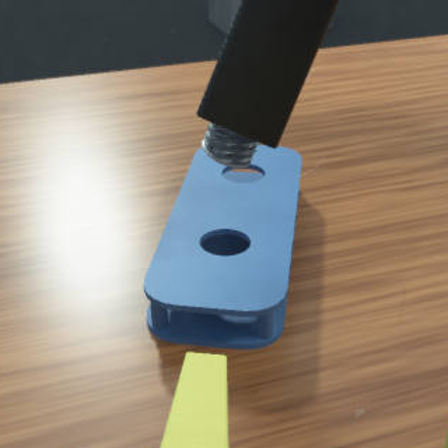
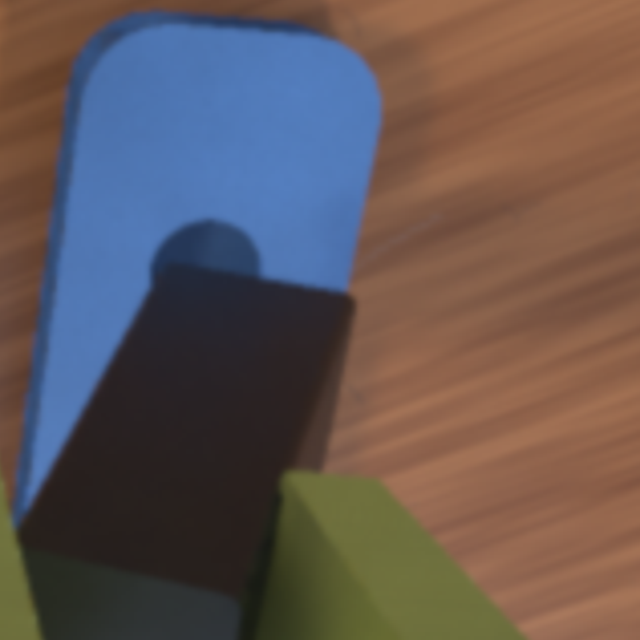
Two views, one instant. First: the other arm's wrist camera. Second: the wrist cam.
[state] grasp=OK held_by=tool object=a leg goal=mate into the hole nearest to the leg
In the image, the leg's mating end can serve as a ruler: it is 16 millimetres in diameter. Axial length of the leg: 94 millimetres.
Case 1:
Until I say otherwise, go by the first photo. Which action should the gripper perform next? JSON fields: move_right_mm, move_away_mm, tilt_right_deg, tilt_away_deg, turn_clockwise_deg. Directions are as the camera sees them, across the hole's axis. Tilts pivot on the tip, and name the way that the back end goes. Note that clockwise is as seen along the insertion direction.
{"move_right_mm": 0.0, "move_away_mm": 0.0, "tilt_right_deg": -20, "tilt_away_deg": 2, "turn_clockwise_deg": 0}

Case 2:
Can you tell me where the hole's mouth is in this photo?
(225, 242)

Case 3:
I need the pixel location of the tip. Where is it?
(225, 154)

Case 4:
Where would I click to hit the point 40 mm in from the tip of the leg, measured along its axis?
(281, 20)

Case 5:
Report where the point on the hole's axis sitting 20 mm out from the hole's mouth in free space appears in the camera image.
(225, 185)

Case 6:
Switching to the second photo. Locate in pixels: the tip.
(254, 340)

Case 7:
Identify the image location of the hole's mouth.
(205, 274)

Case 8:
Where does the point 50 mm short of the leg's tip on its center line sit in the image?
(193, 476)

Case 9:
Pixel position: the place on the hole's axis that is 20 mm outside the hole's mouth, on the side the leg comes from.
(236, 316)

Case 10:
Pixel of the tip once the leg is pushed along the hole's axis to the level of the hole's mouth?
(205, 274)

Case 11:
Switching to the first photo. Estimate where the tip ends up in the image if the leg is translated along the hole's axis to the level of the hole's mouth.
(225, 242)

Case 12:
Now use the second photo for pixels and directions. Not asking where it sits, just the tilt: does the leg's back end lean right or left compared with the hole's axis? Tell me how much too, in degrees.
Left, 20.5°

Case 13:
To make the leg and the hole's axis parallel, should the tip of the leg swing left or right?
Left
